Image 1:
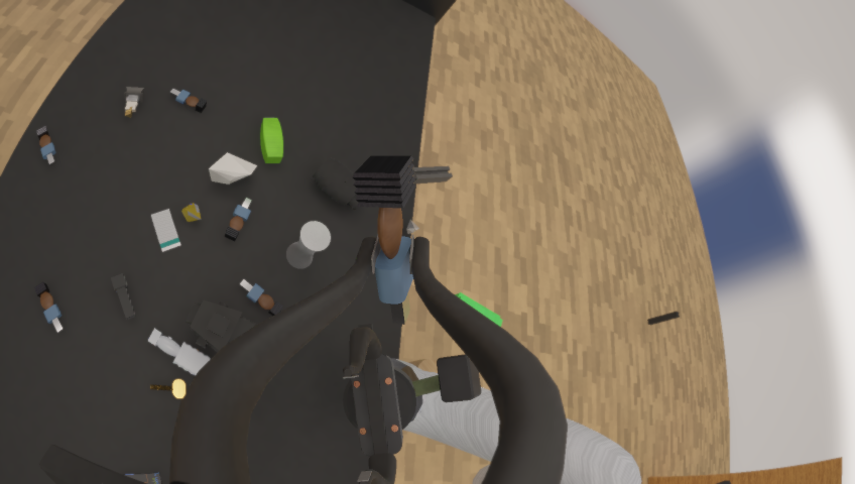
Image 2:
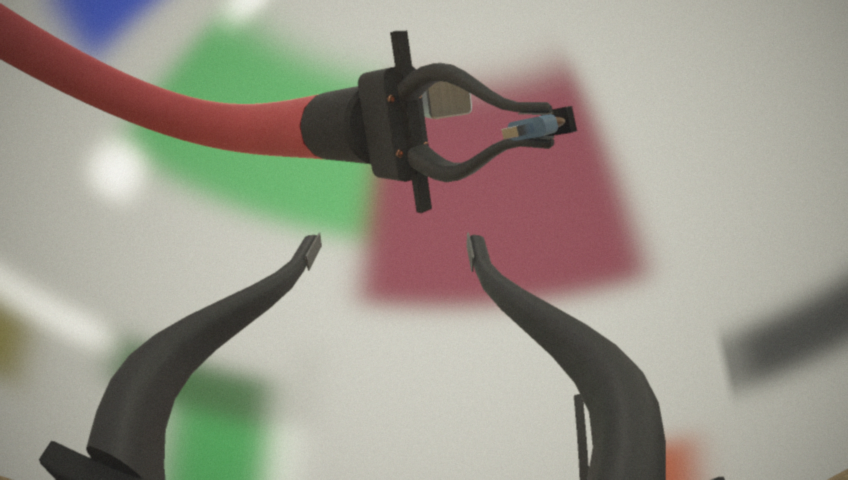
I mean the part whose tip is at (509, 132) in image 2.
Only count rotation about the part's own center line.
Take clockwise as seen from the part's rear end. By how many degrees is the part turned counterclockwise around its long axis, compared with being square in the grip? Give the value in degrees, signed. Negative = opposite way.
-11
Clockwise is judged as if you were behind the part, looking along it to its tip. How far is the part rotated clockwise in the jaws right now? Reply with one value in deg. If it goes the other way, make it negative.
11
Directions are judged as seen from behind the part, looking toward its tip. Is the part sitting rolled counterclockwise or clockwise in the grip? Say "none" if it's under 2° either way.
clockwise
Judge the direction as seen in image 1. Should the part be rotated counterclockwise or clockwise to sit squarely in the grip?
counterclockwise
